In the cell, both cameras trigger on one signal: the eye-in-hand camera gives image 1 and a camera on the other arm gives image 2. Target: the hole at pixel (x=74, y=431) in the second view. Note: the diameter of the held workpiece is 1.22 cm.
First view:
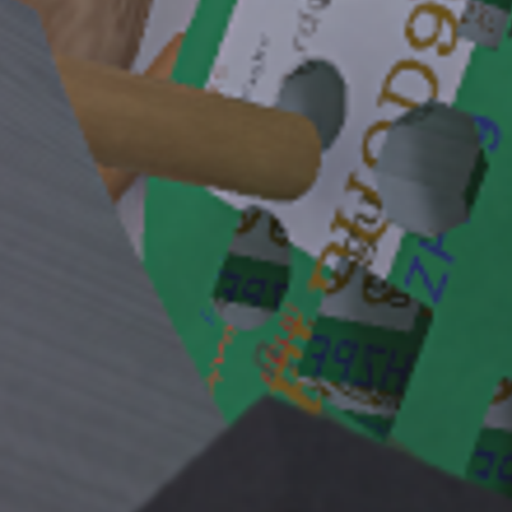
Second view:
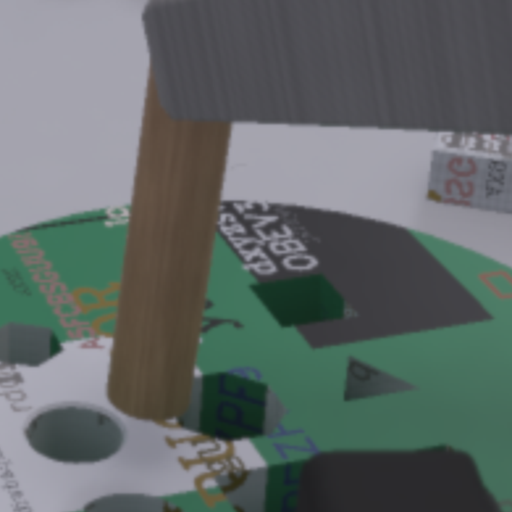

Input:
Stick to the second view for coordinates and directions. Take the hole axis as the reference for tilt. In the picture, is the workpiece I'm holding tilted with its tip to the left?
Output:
Yes
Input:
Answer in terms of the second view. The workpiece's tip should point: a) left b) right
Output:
b
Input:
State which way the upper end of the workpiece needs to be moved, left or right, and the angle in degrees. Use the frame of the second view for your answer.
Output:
Left, 4.0 degrees
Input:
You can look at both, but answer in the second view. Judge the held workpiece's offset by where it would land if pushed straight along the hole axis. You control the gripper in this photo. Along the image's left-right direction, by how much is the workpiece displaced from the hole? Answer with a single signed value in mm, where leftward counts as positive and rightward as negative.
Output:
-10.4 mm
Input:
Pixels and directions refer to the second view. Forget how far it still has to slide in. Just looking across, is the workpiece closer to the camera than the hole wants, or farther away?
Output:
closer
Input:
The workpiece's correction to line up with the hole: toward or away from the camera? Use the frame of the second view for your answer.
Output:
Away
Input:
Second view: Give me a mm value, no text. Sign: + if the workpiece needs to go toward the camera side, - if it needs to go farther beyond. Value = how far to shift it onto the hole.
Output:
-2.2
